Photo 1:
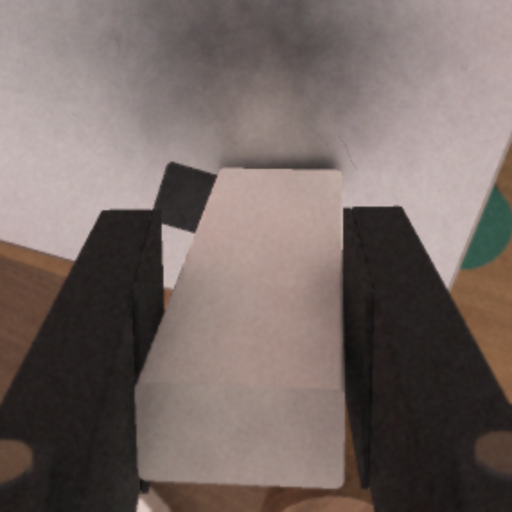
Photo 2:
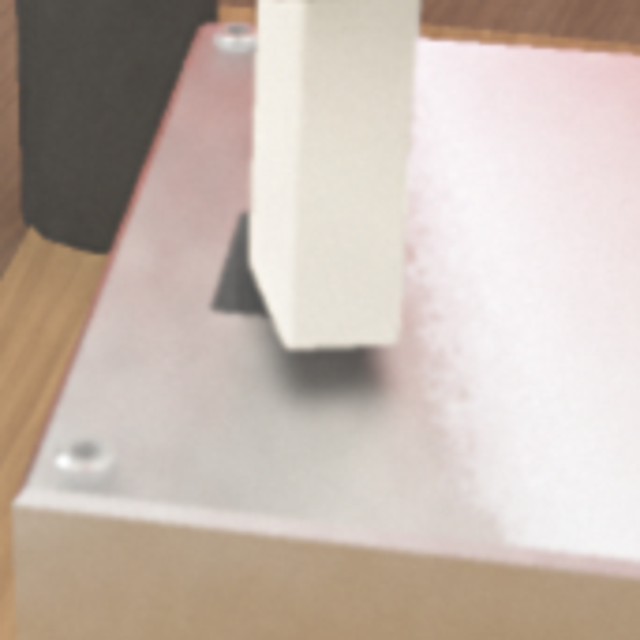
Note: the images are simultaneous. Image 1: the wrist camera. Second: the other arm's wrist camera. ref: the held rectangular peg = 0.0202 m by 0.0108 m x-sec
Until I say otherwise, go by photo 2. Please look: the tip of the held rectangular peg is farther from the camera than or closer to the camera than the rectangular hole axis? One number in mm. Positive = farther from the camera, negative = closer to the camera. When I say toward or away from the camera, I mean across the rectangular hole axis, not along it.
-10
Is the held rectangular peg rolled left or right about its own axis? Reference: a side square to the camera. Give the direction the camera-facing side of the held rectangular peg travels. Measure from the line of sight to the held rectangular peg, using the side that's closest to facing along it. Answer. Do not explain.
Right
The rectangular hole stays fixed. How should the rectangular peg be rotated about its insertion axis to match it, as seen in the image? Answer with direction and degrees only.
clockwise 18 degrees
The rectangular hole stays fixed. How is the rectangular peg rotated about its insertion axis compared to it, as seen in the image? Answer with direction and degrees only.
counterclockwise 18 degrees
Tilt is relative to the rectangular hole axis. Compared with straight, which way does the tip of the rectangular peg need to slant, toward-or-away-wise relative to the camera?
Away from the camera
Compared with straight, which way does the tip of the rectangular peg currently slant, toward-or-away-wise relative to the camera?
Toward the camera
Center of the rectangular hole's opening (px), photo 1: (217, 207)
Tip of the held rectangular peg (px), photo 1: (280, 200)
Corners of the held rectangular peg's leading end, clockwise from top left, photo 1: (218, 167), (341, 170), (340, 232), (220, 229)
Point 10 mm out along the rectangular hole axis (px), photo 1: (215, 232)
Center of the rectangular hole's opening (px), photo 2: (279, 264)
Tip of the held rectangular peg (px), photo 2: (321, 298)
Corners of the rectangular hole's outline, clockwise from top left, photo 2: (240, 210), (347, 220), (322, 323), (208, 311)
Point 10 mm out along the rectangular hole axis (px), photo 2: (282, 177)
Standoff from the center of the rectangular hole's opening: 2 mm
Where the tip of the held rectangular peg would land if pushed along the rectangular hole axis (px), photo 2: (321, 317)
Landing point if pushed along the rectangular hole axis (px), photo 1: (279, 195)
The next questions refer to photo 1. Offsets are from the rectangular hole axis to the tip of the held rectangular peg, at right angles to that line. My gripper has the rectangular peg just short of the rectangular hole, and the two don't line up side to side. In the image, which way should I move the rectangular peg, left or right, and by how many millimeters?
Left, 10 mm
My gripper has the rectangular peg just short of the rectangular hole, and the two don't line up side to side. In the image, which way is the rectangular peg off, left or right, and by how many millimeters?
Right, 10 mm
